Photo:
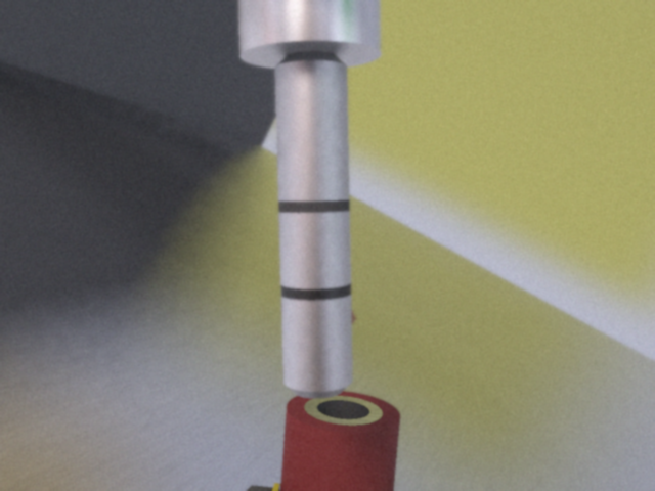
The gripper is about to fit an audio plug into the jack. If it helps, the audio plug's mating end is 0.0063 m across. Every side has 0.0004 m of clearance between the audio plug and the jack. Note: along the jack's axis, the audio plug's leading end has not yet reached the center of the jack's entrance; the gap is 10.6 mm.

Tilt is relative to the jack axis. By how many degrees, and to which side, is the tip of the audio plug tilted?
6° to the right

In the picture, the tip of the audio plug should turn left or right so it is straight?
left

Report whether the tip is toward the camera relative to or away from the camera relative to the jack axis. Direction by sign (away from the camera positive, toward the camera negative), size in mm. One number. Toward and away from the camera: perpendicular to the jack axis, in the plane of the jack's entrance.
-24
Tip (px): (318, 390)
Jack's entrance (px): (343, 409)
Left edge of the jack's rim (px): (316, 407)
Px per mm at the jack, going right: 7.6
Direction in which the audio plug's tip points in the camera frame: [0.02, 1.00, 0.10]
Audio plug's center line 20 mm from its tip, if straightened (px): (335, 172)
